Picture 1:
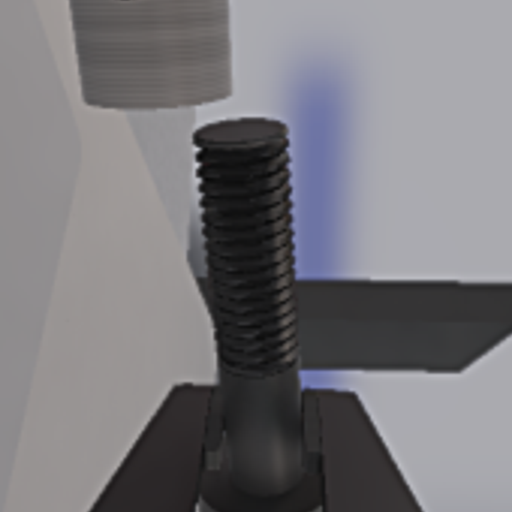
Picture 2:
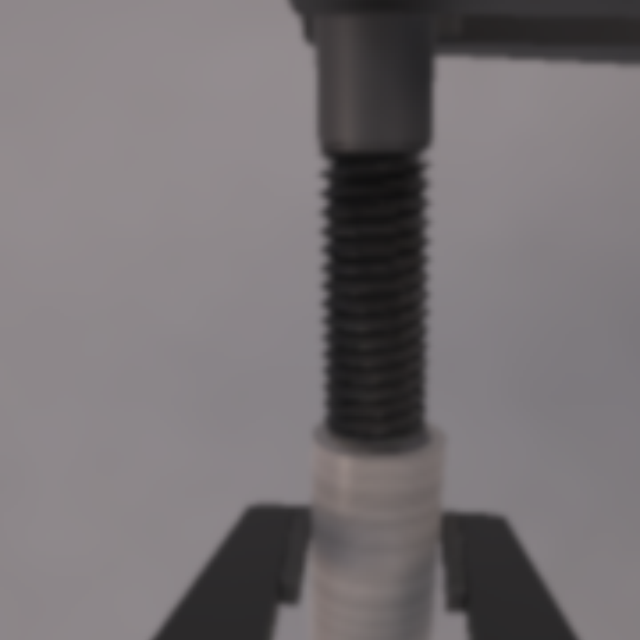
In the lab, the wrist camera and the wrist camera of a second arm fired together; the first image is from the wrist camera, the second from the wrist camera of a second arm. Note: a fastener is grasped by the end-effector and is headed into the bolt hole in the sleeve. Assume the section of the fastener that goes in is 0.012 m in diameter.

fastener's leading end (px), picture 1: (240,128)
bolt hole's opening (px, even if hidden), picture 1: (158,95)
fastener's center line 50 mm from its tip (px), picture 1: (265,455)
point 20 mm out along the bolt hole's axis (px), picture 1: (173,257)
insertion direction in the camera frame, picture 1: [-0.03, -0.89, -0.46]
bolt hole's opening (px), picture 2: (379,435)
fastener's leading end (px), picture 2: (375,429)
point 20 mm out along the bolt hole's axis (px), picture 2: (386,278)
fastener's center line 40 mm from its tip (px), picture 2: (375,48)
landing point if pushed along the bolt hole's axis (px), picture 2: (373,462)
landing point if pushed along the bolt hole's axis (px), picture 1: (238,92)
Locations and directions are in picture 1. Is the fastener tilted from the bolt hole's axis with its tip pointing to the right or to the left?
left
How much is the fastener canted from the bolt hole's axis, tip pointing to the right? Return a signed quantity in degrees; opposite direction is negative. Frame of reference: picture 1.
-2
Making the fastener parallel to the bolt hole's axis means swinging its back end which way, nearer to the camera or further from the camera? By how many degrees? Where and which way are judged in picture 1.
nearer, 2°
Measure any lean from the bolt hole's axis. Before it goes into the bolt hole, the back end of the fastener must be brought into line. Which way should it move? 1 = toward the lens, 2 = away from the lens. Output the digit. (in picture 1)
1
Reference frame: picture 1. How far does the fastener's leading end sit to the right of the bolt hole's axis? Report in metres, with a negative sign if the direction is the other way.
0.009
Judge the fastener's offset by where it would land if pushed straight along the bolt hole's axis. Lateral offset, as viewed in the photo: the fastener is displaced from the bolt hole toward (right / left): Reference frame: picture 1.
Right
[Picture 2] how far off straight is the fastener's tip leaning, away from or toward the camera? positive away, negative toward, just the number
+2°
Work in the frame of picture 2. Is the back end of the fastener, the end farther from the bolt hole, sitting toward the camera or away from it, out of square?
Toward the camera
